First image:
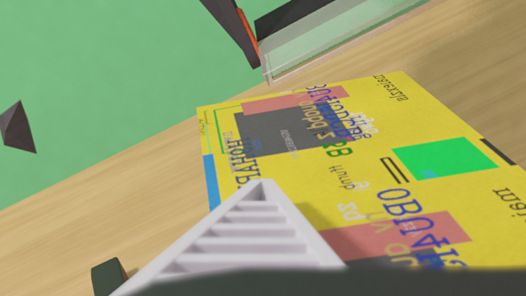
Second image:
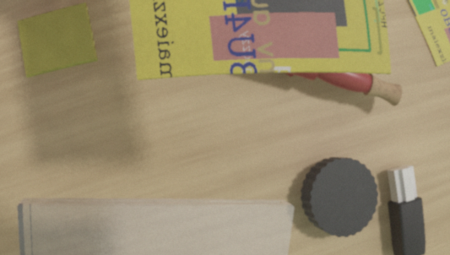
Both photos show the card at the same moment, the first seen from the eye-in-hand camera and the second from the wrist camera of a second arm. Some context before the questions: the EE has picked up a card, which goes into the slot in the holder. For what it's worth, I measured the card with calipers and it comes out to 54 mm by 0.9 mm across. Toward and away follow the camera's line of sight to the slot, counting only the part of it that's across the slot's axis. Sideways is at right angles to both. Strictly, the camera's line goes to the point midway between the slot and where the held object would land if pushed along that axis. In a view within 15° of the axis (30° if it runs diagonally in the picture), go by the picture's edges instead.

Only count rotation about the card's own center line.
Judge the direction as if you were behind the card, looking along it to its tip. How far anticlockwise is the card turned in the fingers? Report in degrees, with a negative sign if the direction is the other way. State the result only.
11
